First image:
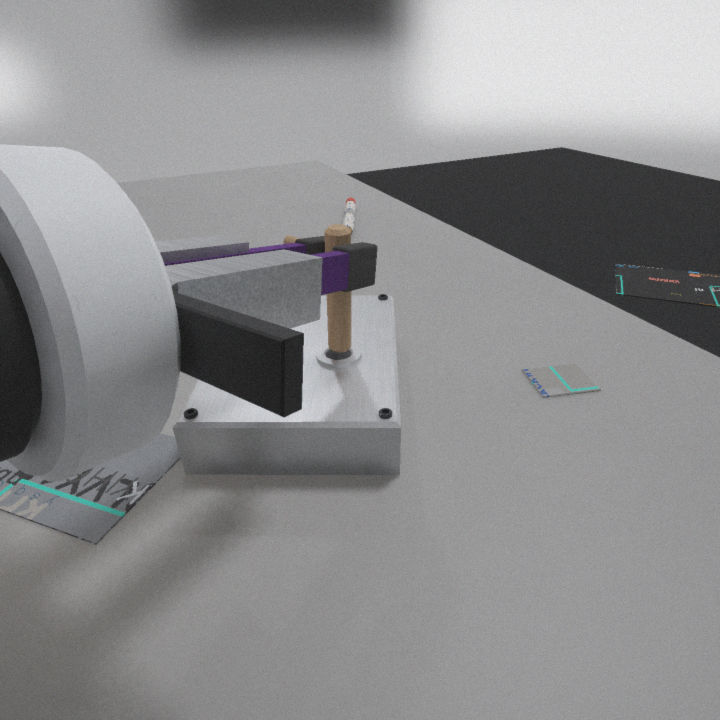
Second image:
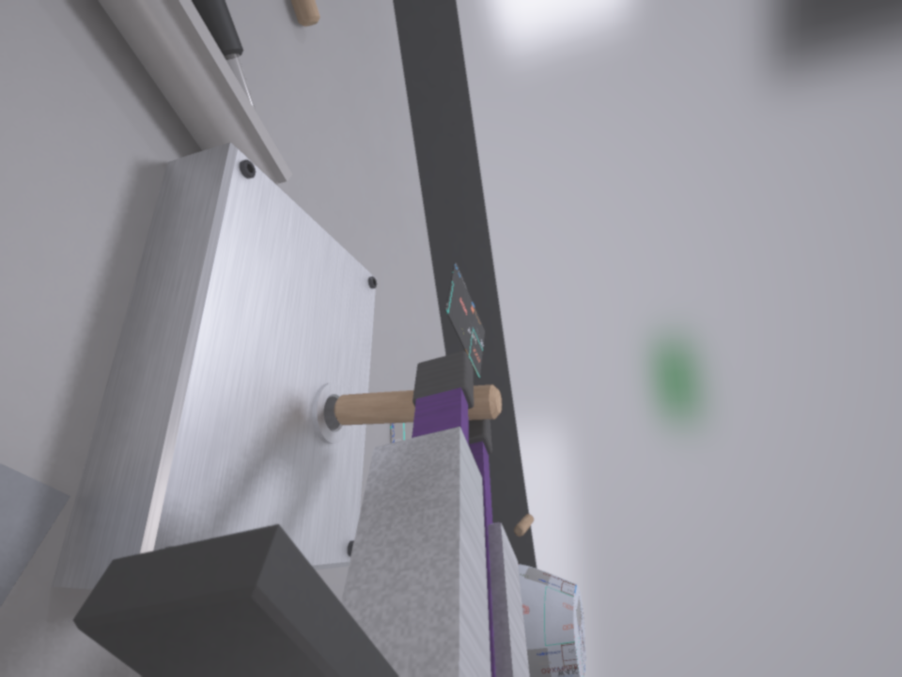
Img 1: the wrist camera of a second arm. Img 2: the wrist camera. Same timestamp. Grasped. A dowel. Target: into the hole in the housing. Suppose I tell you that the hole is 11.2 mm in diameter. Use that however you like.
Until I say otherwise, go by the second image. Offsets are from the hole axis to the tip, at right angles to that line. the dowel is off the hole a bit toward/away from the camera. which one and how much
away, 0.8 mm
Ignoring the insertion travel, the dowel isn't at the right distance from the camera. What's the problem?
It's too far from the camera.
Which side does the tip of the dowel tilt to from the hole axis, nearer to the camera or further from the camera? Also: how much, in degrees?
1° nearer
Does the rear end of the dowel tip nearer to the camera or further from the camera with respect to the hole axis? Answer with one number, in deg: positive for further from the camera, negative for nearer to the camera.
1
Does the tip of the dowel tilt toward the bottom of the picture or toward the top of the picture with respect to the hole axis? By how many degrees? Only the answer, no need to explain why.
1° up
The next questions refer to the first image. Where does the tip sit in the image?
(340, 348)
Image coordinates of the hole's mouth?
(338, 352)
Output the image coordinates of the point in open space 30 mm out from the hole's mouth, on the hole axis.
(335, 288)
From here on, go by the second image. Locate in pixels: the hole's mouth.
(334, 412)
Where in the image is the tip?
(339, 410)
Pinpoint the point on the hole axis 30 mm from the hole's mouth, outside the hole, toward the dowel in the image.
(418, 405)
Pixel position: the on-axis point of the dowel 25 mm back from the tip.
(409, 406)
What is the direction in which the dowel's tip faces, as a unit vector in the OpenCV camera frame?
[-0.95, 0.09, 0.31]
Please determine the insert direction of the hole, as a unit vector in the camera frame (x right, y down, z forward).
[-0.94, 0.12, 0.32]
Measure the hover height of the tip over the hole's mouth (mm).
1.4
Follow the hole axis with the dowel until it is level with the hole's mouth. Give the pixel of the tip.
(336, 410)
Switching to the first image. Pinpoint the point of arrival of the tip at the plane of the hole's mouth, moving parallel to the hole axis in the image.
(340, 351)
